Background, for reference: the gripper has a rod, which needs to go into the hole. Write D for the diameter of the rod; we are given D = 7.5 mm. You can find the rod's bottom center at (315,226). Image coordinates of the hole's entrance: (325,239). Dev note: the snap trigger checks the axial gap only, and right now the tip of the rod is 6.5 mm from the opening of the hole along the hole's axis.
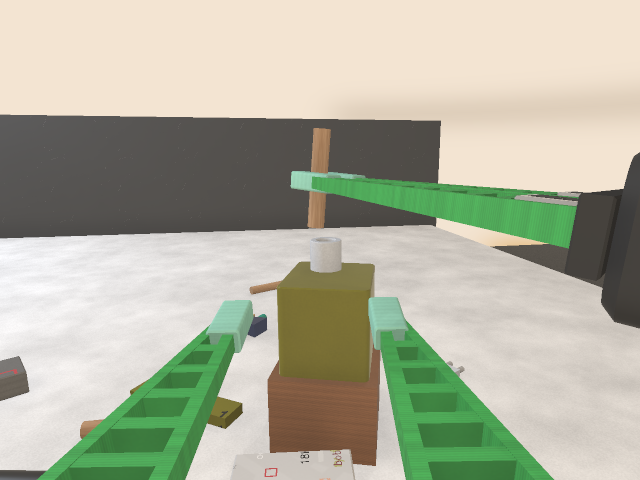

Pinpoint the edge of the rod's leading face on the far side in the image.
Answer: (315,225)
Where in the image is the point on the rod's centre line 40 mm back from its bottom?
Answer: (321,137)
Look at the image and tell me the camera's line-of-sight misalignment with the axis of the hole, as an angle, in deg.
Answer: 79°
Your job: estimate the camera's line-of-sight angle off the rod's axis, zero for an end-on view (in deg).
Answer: 80°
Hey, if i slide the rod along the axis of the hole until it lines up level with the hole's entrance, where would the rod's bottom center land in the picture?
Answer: (315,240)
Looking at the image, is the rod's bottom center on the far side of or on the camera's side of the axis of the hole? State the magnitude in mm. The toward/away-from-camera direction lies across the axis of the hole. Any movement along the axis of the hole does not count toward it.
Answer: Unclear from this view: probably between 7.0 mm to the camera's side and 4.0 mm to the far side. I'd look again from closer, or from another side.
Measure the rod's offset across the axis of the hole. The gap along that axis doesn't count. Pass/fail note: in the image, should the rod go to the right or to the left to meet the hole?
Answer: To the right
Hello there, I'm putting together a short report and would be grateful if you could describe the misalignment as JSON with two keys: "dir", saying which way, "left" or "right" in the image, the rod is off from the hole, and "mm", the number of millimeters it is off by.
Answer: {"dir": "left", "mm": 4.6}
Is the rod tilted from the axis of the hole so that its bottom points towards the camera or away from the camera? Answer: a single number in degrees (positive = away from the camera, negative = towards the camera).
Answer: 1
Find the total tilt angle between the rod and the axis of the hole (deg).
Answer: 4°
